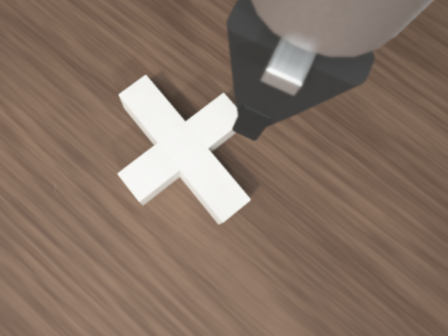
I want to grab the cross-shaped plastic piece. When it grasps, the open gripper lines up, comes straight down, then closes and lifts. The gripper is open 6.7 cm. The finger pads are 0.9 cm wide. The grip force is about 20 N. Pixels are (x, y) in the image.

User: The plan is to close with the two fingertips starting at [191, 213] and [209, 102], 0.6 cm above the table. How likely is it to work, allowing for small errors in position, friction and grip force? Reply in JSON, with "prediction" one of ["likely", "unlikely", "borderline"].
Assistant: {"prediction": "borderline"}
